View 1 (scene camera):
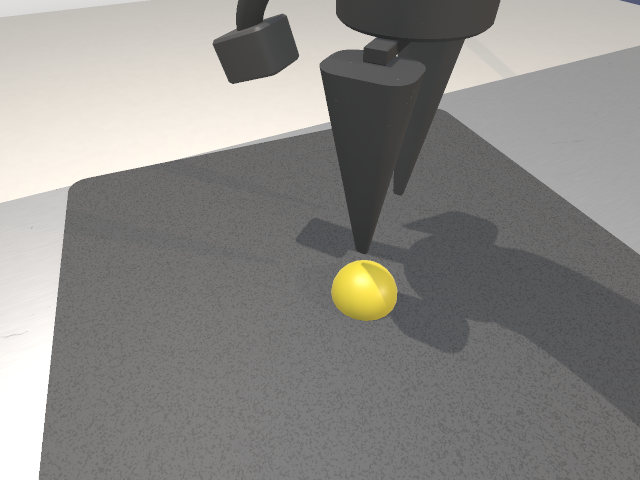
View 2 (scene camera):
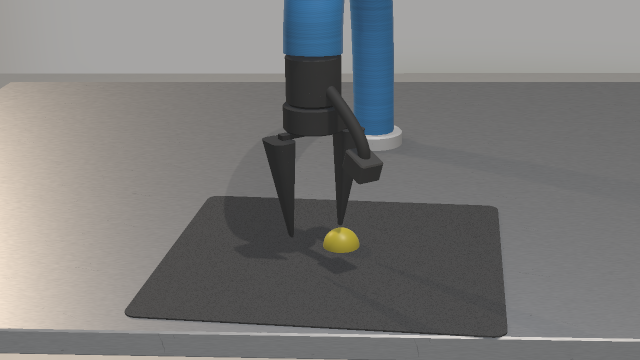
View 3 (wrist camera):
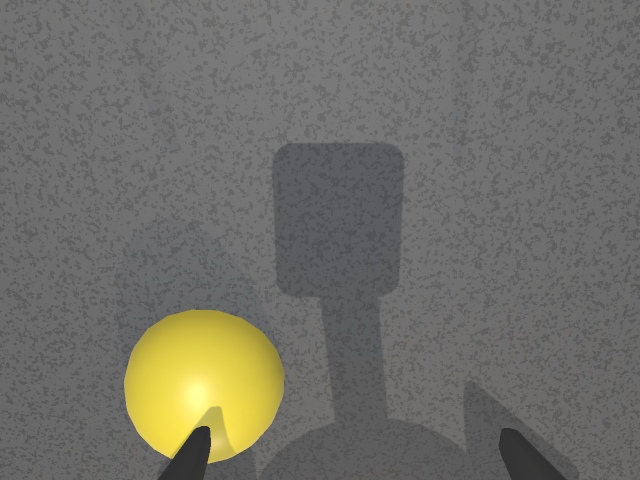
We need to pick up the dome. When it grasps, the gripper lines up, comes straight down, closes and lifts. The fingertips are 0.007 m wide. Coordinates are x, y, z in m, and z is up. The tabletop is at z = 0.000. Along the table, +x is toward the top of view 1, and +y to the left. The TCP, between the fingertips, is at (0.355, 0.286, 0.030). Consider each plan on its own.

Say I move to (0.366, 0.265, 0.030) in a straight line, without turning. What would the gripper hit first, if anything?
Nothing

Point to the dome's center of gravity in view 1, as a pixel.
(365, 285)

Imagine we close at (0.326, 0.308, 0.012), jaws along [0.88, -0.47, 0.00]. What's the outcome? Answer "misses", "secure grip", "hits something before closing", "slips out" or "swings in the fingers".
slips out

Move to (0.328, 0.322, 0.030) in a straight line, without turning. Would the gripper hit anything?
No
